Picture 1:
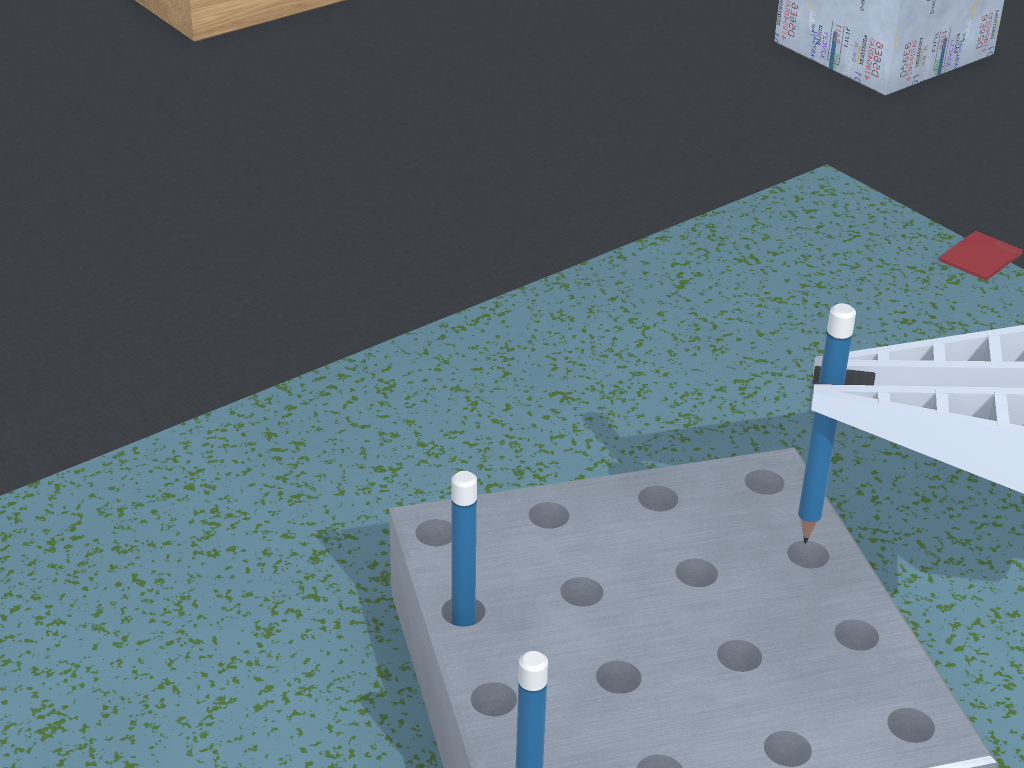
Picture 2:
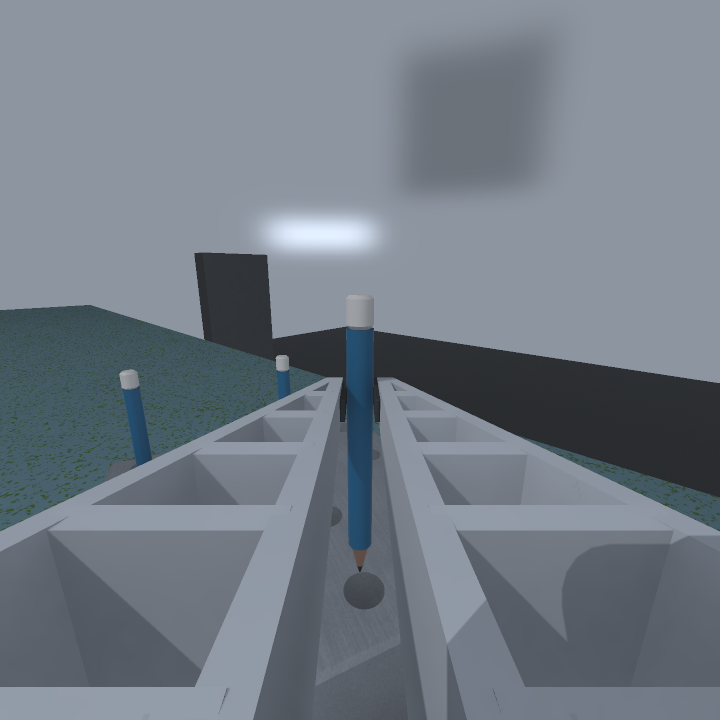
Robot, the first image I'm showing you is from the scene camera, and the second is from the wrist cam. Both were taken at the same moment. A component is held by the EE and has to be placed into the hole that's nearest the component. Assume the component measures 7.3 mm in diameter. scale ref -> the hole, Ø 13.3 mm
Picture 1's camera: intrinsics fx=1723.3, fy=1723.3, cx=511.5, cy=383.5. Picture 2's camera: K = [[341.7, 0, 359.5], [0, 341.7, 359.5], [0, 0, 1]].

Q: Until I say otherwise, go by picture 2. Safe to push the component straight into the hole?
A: Yes. It's lined up and straight, so guide it straight in.
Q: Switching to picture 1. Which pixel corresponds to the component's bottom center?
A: (805, 542)
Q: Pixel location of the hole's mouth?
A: (808, 554)
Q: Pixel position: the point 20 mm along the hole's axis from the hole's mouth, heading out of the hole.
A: (816, 505)
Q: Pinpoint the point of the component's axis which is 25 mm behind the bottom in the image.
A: (815, 480)
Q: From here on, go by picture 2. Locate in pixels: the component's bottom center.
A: (359, 570)
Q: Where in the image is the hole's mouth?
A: (364, 589)
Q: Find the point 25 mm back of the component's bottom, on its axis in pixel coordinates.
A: (359, 504)
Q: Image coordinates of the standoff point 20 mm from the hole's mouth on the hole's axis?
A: (364, 537)
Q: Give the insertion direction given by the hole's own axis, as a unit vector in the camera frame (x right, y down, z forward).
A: [0.00, 0.97, 0.25]
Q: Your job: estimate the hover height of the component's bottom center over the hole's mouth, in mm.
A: 5.8 mm
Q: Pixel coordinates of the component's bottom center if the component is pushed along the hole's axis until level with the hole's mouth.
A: (359, 585)
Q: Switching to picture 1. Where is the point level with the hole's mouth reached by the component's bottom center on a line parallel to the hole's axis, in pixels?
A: (803, 556)
